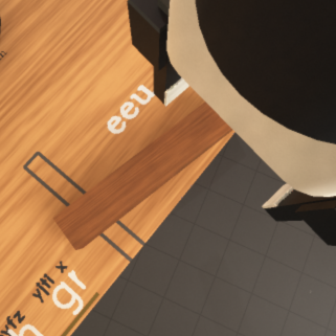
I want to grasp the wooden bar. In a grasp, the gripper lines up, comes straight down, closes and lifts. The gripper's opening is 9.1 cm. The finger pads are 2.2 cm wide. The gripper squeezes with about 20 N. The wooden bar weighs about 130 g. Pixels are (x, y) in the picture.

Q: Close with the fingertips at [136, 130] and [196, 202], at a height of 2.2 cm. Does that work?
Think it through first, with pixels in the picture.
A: Way in: clear.
The fingers overlap it by 1.0 cm from their tips.
Width at the pads: 3.7 cm
Once gripped, the pads press on it head-on.
Weight: about 130 g
Center of mass: [149, 170], 1.5 cm horizontally from the middle of where it's gripped
The pads can hold that.
Answer: Yes.
